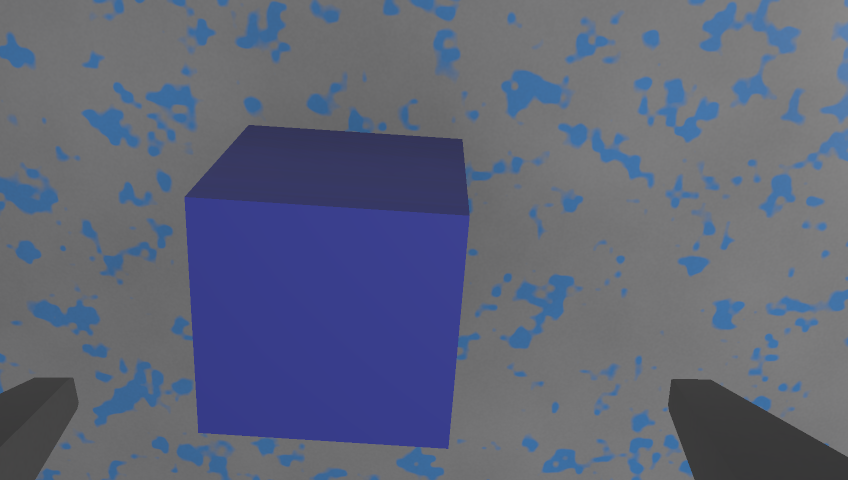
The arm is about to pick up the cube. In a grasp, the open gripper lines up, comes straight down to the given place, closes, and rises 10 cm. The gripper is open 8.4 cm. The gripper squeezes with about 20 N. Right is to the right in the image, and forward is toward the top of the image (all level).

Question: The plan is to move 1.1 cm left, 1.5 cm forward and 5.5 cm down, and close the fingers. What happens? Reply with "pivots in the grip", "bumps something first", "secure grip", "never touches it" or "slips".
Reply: secure grip

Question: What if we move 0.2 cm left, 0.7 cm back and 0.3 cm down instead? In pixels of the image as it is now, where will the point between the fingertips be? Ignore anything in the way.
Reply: (358, 422)

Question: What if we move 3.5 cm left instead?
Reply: (124, 388)

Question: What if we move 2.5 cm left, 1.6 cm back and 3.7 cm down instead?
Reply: (259, 351)
